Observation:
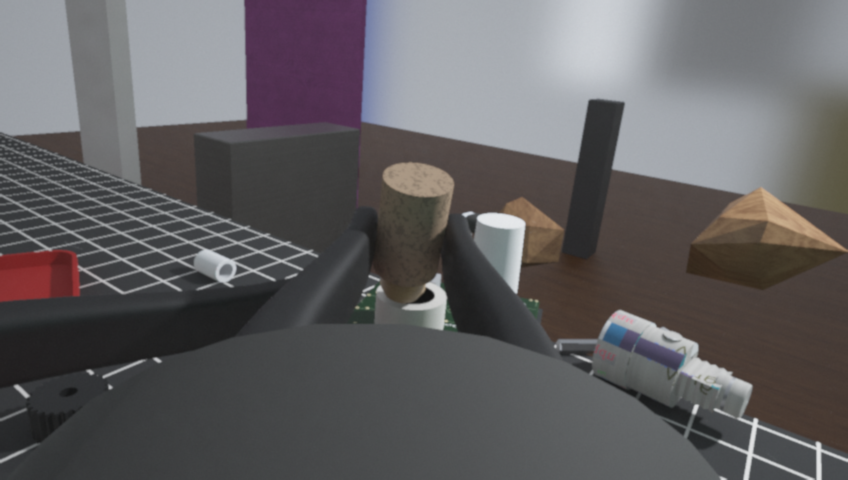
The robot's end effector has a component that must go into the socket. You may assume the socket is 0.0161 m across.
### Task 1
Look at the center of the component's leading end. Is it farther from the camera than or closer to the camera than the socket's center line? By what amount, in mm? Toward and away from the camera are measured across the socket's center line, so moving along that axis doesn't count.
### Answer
Closer, 4.0 mm
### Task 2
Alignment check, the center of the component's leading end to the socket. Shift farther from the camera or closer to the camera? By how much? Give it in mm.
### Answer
Farther, 4.0 mm
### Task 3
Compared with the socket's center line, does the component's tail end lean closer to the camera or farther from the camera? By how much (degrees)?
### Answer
Closer, 13.7 degrees
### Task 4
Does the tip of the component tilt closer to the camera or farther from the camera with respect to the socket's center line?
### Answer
Farther
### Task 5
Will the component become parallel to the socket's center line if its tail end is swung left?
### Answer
Yes
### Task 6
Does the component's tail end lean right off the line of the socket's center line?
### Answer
Yes
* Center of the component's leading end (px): (401, 291)
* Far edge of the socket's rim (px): (412, 284)
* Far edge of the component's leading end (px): (402, 280)
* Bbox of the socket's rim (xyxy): [388, 284, 433, 304]
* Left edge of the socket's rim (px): (388, 291)
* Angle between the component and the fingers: 76.3 degrees
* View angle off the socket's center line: 64.4 degrees
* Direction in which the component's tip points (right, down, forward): [-0.14, 0.84, 0.53]
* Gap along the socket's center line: 2.4 mm
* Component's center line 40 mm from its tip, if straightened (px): (410, 179)
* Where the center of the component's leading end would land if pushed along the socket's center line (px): (401, 297)
